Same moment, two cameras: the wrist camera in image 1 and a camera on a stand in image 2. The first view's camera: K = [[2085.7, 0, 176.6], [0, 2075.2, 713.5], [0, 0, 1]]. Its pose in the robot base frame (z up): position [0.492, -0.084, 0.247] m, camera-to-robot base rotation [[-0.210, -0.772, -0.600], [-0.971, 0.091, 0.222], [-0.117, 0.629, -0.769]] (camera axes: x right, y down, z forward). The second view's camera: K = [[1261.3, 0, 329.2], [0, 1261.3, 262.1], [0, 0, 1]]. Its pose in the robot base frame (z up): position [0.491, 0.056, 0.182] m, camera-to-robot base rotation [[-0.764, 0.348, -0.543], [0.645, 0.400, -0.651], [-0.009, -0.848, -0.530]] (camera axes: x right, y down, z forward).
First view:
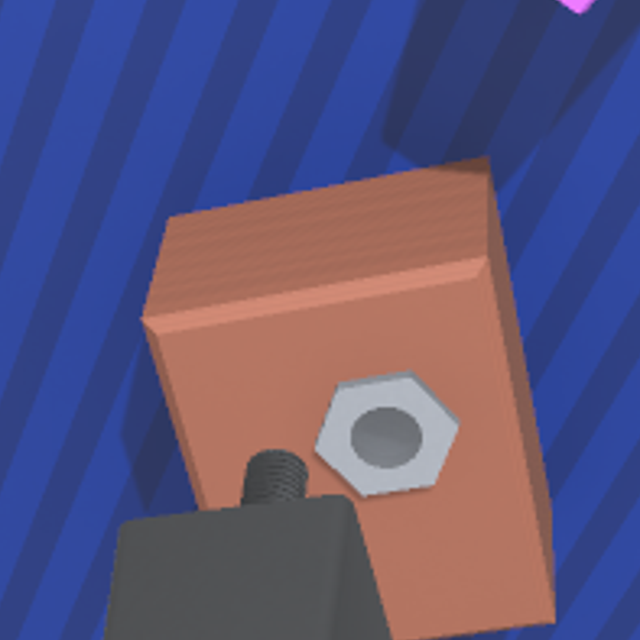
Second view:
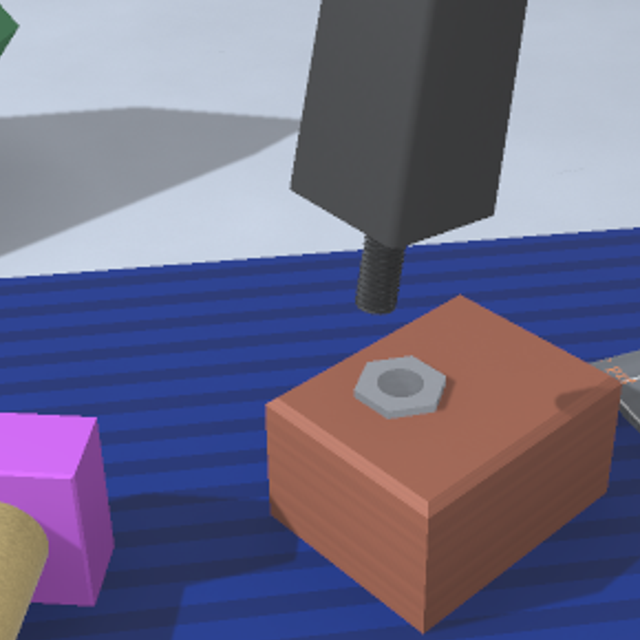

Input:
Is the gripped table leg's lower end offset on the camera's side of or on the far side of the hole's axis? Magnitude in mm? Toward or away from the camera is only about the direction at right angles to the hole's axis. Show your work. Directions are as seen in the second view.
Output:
The second view: leading end at (375, 304), hole at (400, 382)
The first view: leading end at (277, 471), hole at (386, 438)
Let g be the gap along the axis, d the offset away from the second view's camera, and s the offset to the right in the second view
s ≈ -4.0 mm
In the second view it looks 10.8 mm out along the axis: 0.79 g + 0.61 d + 0.01 s = 10.8
In the first view it looks -9.8 mm across the axis (right is positive): 0.86 d - 0.51 s = -9.8
Solving: g = 24.4 mm, d = -13.8 mm
=> 13.8 mm to the camera's side
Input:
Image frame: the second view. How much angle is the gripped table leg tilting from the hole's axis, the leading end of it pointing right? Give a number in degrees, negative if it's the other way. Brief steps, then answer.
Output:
Leading end at (375, 304)
30 mm back along its center line: (407, 105)
If it were straight, that would be at (377, 109)
The difference has a component of 30.0 px right
At about 7.82 px/mm, that's 30.0 / 7.82 = 3.8 mm
Its tail end leans asin(3.8 / 30) = 7° that way, so its leading end points left
=> -7
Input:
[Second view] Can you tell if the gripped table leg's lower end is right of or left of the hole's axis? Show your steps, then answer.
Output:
Leading end at (375, 304), hole at (400, 382)
Gap along the axis ≈ 24.1 mm
Pushed straight in, it lands at (373, 438)
Its miss has a component of 25.8 px left
Scale that way ≈ 6.47 px/mm
Offset = 25.8 / 6.47 = 4.0 mm
=> left
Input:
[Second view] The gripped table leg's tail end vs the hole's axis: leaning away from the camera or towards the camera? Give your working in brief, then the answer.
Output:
If it were straight, the gripped table leg would be seen about 56° from end-on
It's seen about 60° from end-on
Its tail end leans 60 - 56 = 4° away from the camera, so its leading end points towards the camera
=> away
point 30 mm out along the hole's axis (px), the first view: (373, 607)
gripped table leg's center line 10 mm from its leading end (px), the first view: (267, 544)
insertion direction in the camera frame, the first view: [0.12, -0.63, 0.77]
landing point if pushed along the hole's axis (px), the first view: (296, 343)
